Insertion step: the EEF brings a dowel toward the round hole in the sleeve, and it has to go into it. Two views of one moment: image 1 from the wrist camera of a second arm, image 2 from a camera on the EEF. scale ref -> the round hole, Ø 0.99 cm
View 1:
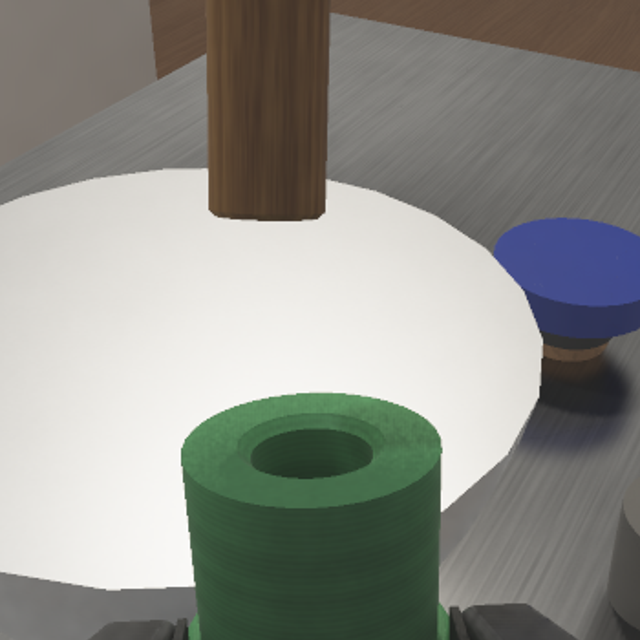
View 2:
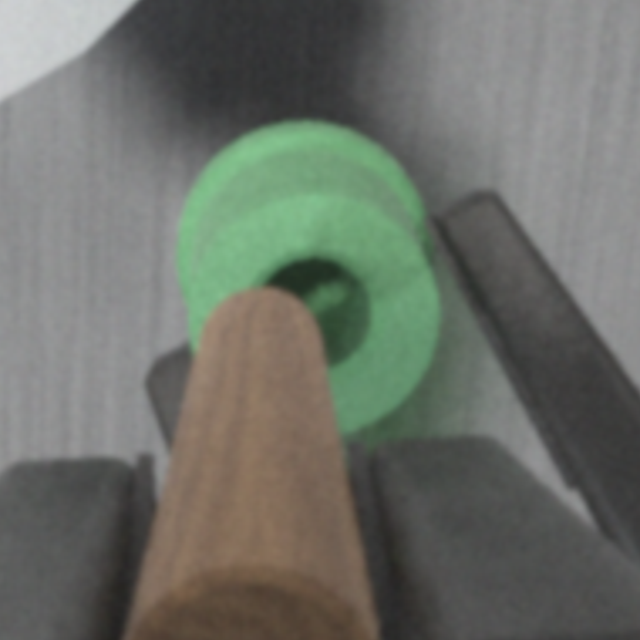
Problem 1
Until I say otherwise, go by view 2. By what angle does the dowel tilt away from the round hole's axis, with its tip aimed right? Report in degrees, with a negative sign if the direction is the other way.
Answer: 0
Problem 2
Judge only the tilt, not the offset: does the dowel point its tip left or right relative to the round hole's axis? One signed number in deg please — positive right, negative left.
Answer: 0
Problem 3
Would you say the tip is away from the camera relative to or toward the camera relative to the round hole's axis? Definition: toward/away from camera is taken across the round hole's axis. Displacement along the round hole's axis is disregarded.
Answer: Toward
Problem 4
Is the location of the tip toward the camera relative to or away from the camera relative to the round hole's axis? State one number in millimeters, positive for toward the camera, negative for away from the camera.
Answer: 4
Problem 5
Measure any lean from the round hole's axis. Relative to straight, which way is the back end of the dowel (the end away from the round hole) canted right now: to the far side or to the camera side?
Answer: Camera side
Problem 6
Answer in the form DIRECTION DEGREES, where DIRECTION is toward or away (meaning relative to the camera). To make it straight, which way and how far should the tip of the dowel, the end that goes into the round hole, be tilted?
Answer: toward 9
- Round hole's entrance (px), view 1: [311, 443]
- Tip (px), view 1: [267, 216]
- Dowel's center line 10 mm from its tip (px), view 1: [268, 76]
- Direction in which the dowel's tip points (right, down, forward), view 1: [-0.03, 0.95, 0.31]
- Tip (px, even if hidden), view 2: [260, 347]
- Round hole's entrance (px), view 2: [314, 317]
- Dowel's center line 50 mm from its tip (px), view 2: [256, 519]
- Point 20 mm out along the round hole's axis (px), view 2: [326, 401]
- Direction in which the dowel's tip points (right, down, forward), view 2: [-0.01, -0.04, 1.00]
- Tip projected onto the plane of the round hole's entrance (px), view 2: [257, 282]
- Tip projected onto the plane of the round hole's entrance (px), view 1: [279, 419]
